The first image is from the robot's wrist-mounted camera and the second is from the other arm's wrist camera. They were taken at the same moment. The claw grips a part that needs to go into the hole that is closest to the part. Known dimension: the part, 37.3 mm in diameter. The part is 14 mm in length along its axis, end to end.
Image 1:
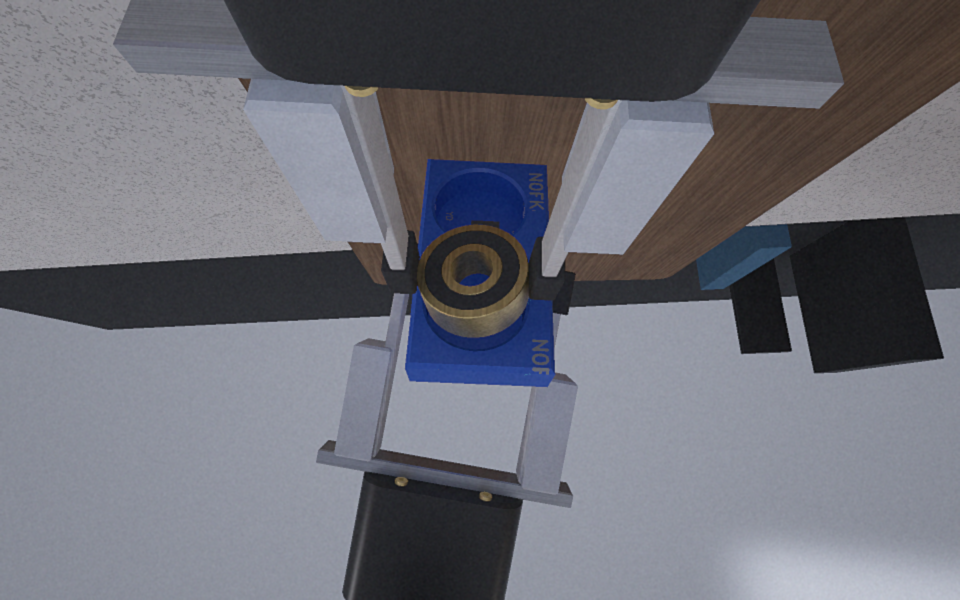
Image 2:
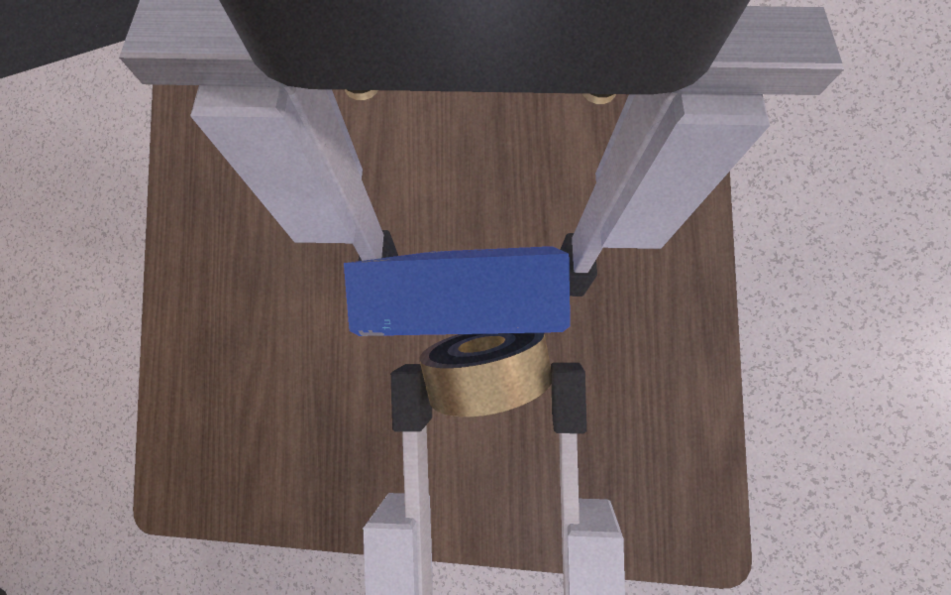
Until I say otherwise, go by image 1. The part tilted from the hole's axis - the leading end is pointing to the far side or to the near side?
near side

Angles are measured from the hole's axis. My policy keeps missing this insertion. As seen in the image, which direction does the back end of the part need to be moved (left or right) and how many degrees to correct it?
Right, 9 degrees
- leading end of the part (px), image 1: [476, 290]
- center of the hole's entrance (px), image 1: [476, 300]
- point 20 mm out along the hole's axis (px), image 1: [477, 274]
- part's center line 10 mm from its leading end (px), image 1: [473, 274]
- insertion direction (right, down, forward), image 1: [-0.03, 0.44, 0.90]
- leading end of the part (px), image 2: [481, 343]
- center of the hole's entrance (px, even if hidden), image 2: [480, 316]
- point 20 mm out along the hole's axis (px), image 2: [483, 382]
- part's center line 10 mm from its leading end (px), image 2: [488, 375]
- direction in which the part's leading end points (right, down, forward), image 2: [-0.20, -0.96, -0.18]
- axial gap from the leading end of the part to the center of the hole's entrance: 8.3 mm
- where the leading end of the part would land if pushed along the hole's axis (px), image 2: [480, 316]
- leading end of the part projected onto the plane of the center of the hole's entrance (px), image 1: [476, 300]
